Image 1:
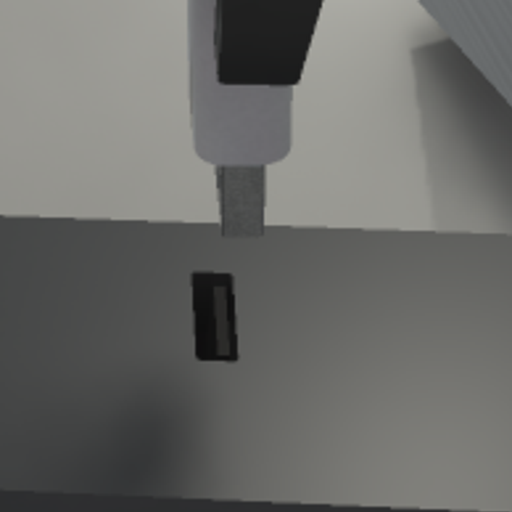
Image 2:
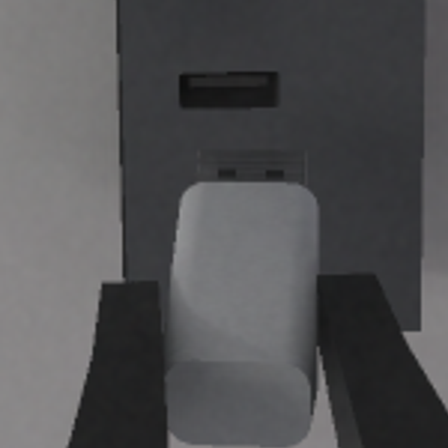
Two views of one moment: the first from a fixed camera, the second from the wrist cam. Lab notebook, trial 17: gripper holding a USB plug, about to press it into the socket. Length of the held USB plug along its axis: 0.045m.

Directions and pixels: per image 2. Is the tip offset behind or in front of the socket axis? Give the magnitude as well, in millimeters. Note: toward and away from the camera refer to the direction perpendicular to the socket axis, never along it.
0.2 mm in front

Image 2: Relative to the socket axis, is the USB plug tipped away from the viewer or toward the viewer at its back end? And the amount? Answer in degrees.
4 degrees away

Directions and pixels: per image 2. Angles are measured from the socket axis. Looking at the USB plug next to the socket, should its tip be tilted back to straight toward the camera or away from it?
Its tip should be tilted back away from the camera.

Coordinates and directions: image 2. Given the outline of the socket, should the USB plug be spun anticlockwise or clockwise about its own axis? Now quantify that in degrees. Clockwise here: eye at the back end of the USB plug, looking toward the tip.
1 degree clockwise

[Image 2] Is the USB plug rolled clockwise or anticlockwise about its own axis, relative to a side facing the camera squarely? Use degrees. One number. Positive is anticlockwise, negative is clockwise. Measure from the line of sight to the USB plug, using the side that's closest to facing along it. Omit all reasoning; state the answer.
5

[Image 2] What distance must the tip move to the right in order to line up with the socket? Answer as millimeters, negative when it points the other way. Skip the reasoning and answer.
-1.2

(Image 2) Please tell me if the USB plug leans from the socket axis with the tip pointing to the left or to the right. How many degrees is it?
7 degrees right

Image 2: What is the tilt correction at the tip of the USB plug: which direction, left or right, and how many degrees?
Left, 7°
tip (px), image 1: (238, 198)
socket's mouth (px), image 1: (214, 316)
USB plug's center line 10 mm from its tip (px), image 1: (239, 132)
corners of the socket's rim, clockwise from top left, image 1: (191, 271), (232, 273), (238, 362), (195, 360)
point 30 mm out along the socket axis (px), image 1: (240, 154)
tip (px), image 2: (252, 166)
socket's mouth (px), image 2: (229, 90)
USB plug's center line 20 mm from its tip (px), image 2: (246, 261)
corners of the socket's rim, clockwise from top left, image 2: (179, 73), (278, 71), (278, 107), (179, 109)
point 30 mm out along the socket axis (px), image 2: (246, 192)
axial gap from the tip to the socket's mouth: 23.9 mm
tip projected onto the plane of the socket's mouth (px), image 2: (238, 87)
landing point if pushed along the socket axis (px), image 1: (218, 325)
